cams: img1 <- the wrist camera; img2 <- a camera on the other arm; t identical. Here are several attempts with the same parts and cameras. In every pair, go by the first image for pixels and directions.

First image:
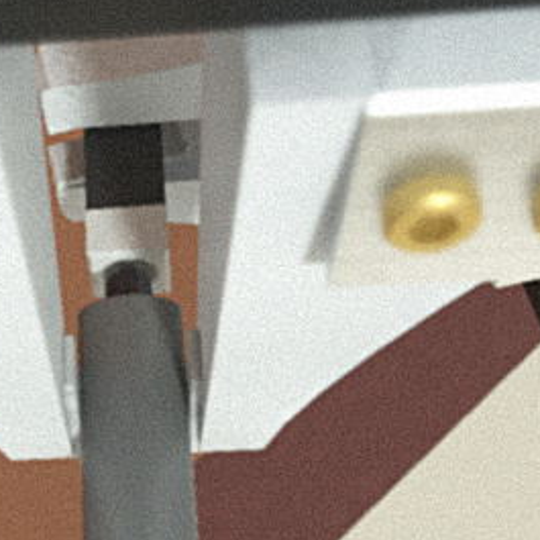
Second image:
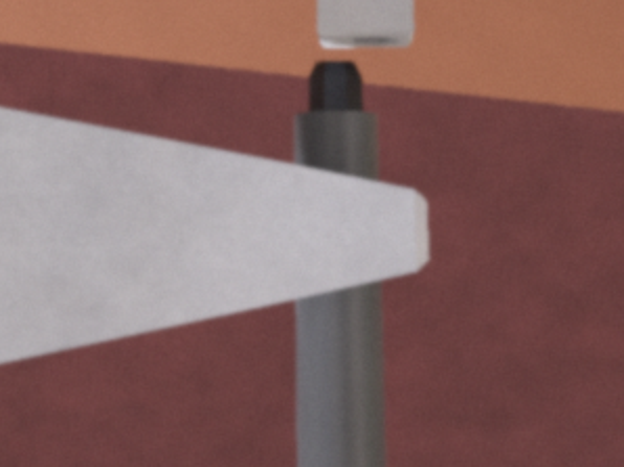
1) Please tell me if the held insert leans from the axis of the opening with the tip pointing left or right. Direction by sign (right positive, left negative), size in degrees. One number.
0
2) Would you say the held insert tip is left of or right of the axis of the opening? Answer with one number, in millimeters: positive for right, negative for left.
0
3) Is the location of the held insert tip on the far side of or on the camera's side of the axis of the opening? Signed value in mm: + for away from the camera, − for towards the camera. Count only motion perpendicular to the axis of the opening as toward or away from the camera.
-3
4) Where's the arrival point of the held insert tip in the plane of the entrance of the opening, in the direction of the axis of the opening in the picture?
(127, 260)

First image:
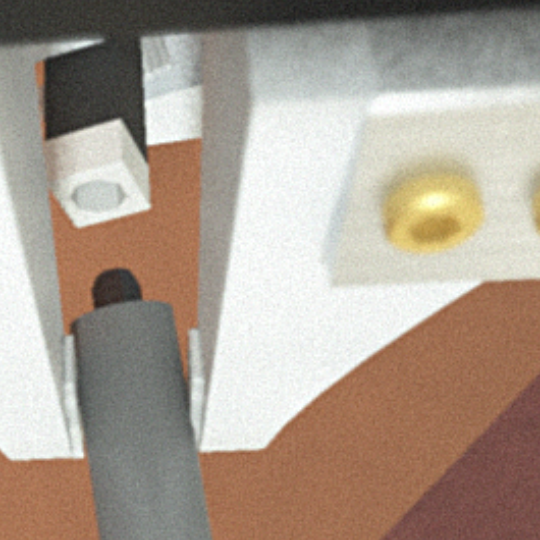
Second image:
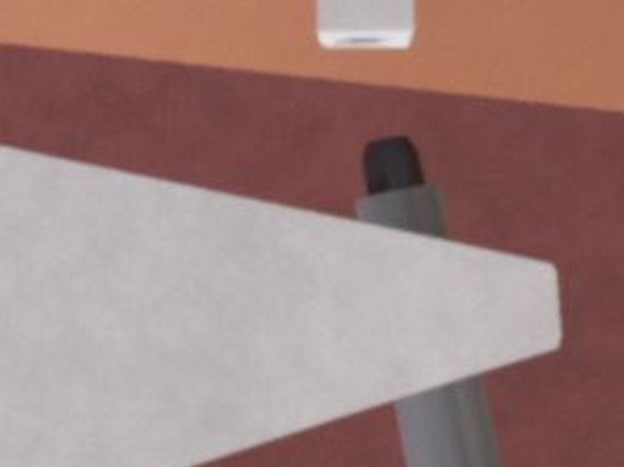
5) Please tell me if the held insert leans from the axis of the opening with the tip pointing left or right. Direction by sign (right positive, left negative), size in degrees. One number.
-6
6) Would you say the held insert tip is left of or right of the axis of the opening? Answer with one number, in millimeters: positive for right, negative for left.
1
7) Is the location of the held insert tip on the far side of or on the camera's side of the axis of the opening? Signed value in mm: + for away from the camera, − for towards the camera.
1
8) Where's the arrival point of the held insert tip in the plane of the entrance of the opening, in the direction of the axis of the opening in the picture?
(111, 204)
